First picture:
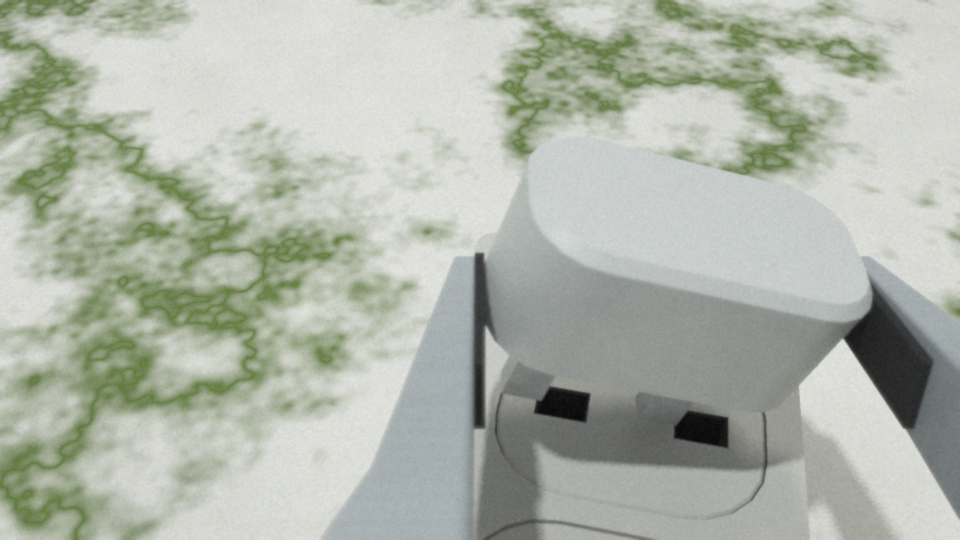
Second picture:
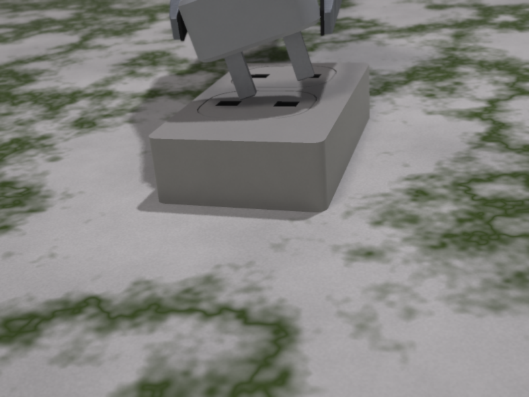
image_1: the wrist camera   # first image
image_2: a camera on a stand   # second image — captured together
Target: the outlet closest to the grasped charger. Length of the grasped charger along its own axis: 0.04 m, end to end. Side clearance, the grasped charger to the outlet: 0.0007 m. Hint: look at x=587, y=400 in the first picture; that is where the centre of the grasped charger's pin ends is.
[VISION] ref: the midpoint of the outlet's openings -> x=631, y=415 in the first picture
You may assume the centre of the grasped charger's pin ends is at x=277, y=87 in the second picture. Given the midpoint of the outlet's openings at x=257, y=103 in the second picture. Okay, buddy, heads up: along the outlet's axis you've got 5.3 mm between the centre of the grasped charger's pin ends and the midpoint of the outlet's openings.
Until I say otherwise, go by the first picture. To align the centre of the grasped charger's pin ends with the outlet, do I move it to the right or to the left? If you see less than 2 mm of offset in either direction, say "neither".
Right
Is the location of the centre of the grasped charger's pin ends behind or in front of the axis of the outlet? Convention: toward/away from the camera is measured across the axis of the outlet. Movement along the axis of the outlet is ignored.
In front
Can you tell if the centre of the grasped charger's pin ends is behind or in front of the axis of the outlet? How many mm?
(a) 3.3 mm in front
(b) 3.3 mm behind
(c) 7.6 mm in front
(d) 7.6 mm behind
a
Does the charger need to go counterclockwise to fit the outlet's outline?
No
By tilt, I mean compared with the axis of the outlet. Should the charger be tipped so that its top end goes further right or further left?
left
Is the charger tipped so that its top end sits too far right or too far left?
right
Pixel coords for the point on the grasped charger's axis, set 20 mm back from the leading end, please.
x=641, y=318
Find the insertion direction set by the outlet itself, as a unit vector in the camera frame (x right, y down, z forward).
[-0.02, 0.73, 0.68]
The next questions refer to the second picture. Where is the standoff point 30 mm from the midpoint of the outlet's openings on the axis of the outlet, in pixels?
x=250, y=19
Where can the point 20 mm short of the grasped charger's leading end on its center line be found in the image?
x=258, y=33
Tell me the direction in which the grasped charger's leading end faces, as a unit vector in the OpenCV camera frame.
[0.33, 0.88, 0.33]
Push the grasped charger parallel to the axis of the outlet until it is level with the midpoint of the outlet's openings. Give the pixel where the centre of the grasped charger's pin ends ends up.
x=278, y=101
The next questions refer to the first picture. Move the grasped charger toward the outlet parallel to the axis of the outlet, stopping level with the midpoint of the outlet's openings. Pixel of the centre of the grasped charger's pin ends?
x=584, y=421
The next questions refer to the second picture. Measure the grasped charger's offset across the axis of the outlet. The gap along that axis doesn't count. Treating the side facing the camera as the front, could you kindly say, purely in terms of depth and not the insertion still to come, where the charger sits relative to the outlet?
Behind it
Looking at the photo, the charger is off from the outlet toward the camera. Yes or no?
No
